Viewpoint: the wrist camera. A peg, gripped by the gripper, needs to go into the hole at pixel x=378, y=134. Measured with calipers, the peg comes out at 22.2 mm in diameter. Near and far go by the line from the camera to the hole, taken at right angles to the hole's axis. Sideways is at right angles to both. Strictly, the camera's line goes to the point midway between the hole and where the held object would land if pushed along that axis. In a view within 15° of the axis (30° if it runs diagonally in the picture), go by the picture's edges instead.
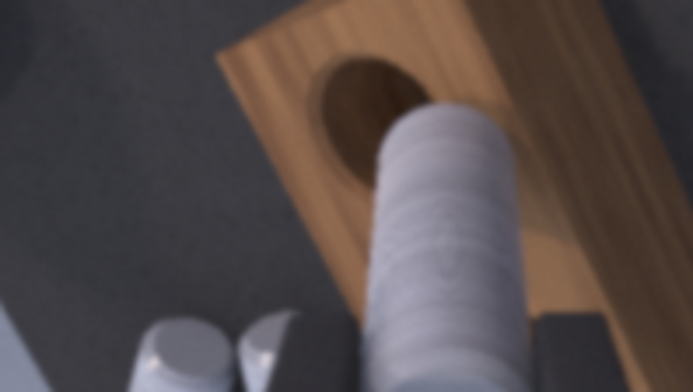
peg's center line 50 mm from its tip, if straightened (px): [263, 309]
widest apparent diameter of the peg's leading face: 109 px
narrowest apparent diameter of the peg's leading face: 101 px
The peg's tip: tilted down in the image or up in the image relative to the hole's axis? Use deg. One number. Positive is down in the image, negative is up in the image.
-16
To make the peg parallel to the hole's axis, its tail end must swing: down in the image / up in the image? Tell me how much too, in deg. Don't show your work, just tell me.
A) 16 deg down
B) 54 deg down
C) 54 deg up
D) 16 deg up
D
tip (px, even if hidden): [446, 163]
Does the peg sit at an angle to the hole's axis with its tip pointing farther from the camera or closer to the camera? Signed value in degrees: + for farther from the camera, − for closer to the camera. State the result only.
29
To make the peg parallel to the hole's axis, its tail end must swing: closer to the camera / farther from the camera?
farther
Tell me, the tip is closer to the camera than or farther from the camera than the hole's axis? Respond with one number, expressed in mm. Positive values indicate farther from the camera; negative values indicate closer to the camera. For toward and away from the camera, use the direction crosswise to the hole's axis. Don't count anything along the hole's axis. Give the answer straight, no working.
-13.3
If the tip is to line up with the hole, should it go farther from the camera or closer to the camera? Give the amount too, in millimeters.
farther, 13.3 mm
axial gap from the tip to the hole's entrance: 5.0 mm
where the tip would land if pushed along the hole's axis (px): [462, 150]
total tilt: 33 deg
